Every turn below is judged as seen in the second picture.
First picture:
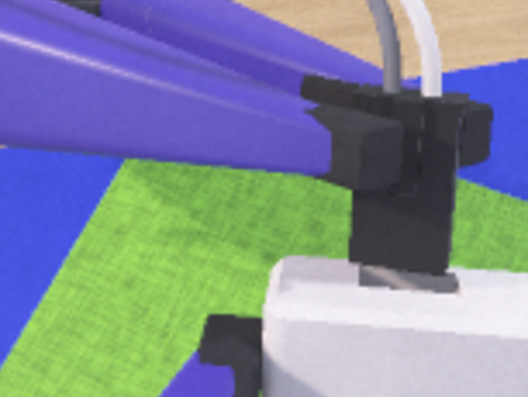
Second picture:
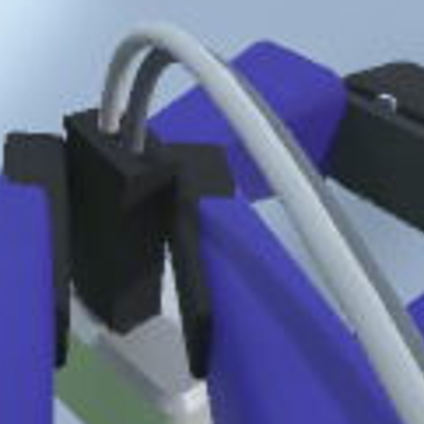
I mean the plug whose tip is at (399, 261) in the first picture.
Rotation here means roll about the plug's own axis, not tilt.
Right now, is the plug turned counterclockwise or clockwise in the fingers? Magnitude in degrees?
30° counterclockwise
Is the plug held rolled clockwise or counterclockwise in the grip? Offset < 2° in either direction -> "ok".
counterclockwise
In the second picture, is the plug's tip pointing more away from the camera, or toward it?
away
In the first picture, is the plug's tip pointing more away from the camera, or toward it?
away
